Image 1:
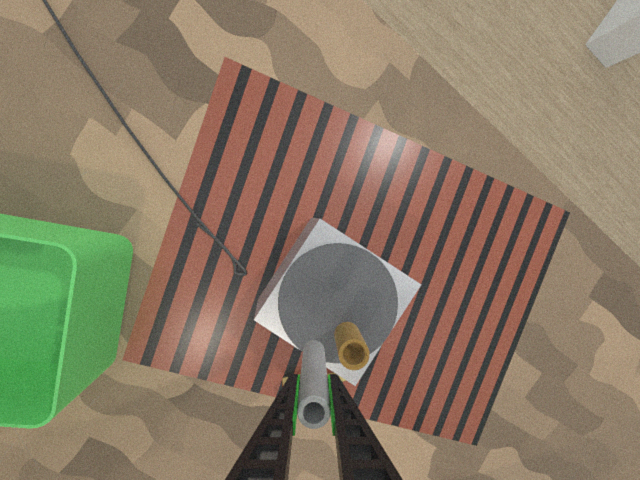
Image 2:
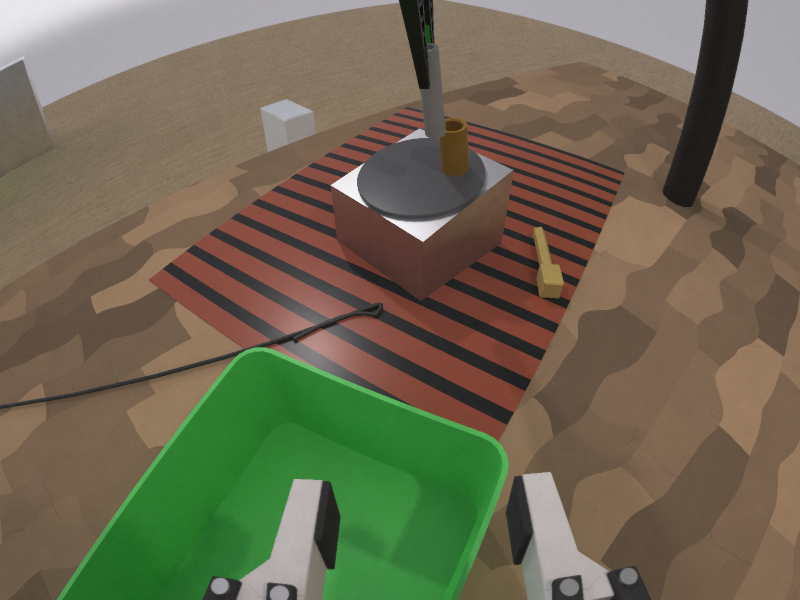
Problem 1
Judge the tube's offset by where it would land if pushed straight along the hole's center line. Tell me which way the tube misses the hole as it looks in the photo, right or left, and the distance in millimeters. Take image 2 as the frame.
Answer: Left, 12.3 millimeters
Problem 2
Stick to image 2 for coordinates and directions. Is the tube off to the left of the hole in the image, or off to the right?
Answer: It's off to the left.
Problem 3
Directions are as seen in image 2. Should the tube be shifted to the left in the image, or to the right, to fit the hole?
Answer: It should be shifted to the right.
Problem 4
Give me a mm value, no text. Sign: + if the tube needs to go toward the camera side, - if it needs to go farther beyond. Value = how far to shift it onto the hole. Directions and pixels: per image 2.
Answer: -26.3
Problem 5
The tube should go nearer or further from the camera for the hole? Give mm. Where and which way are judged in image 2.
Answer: Further, 26.3 mm.
